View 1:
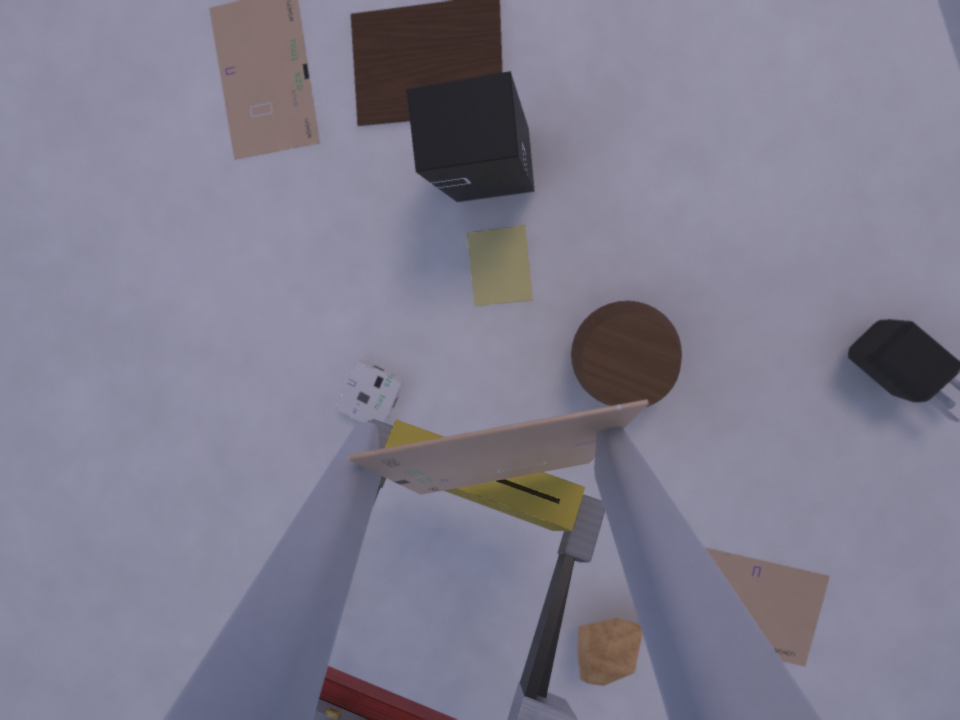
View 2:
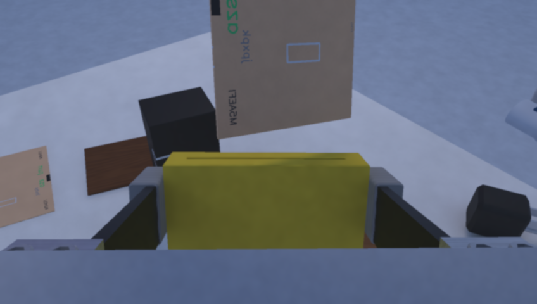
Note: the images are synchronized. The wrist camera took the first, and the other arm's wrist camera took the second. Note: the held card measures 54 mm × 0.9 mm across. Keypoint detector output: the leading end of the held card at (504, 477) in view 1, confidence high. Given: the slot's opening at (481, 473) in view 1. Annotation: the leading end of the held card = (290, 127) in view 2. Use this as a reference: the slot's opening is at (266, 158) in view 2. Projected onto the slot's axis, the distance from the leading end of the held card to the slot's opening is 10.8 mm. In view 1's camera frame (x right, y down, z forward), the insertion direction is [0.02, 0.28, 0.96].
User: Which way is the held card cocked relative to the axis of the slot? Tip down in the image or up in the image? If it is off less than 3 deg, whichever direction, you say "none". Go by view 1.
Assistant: none

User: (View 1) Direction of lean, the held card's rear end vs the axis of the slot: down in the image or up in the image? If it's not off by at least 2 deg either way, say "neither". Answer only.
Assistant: neither

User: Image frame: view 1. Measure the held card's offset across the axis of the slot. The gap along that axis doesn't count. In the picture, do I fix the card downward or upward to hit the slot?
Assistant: Fix it upward in the picture.

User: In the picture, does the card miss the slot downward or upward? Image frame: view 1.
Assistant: It misses downward in the picture.

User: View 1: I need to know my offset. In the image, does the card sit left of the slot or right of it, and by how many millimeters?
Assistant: Right of it, 7.6 mm

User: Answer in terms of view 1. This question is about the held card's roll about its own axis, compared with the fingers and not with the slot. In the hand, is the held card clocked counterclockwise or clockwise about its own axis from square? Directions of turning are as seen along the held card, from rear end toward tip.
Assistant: counterclockwise

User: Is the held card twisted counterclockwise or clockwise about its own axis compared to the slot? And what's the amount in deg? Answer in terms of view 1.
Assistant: counterclockwise, 29.8 deg

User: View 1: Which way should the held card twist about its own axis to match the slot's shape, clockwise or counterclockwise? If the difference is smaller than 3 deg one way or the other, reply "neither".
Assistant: clockwise

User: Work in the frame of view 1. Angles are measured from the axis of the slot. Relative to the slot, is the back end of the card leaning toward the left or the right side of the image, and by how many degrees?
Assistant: Toward the left side, 1.7 degrees

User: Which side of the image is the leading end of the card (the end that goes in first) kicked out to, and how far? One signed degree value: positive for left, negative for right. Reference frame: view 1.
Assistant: -1.7°

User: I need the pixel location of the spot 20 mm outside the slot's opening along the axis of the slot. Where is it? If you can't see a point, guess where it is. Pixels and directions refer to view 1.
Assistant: (479, 467)

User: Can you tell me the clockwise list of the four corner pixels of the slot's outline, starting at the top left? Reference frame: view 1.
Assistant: (408, 444), (558, 498), (556, 503), (406, 448)

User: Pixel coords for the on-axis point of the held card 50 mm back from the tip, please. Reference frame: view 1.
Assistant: (501, 456)

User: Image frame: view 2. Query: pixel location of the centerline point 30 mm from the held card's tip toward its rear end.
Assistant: (290, 35)

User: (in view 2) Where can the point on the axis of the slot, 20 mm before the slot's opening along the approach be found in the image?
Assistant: (267, 100)

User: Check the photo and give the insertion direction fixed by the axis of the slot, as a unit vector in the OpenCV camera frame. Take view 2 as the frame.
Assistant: [-0.01, 0.96, 0.28]

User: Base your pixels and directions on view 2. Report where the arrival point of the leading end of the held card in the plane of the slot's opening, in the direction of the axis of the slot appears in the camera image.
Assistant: (289, 157)

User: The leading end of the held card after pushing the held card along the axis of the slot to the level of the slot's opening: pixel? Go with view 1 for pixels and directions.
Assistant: (504, 480)

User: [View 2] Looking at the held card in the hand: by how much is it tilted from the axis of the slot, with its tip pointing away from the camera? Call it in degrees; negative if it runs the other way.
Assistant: 0.0
